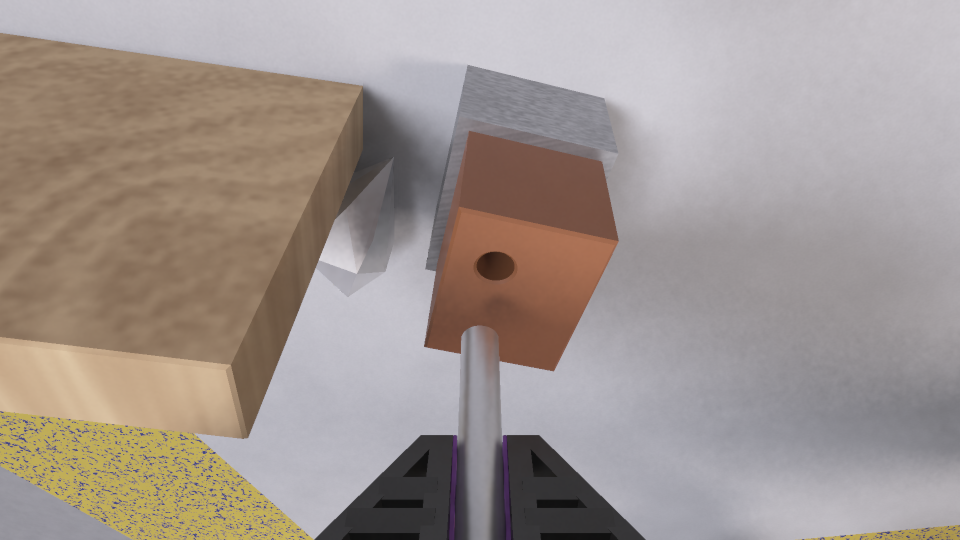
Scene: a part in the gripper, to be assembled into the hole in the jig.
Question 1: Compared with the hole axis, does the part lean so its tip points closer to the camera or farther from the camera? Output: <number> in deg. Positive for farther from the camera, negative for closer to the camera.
3
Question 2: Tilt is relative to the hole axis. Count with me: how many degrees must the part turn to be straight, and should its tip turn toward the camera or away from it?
3 degrees, toward the camera.
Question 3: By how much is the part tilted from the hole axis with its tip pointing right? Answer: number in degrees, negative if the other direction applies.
-3
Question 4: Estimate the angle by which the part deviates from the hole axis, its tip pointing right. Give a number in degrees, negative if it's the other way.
-3
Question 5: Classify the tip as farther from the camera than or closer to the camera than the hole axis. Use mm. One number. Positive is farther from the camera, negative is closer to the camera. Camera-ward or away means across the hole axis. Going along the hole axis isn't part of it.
7.8
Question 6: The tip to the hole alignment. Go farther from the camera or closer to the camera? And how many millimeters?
Closer, 7.8 mm
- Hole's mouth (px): (495, 268)
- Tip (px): (480, 339)
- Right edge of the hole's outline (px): (514, 269)
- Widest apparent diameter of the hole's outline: 38 px
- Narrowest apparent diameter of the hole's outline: 29 px
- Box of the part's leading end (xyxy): [461, 325, 498, 352]
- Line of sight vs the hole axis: 41°
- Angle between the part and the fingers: 0°
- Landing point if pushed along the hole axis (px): (482, 296)
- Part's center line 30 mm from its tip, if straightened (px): (470, 484)
